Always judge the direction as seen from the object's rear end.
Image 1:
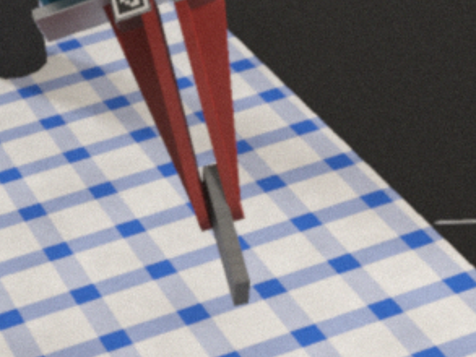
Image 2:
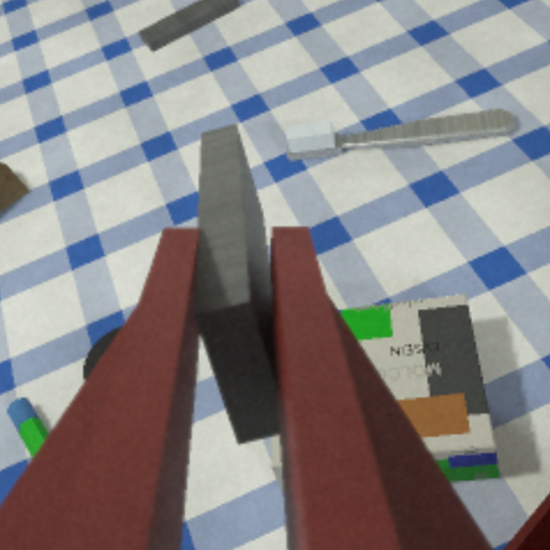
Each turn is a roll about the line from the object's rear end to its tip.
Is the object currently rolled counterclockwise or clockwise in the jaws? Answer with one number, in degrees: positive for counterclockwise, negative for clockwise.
15

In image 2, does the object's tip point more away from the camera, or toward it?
away
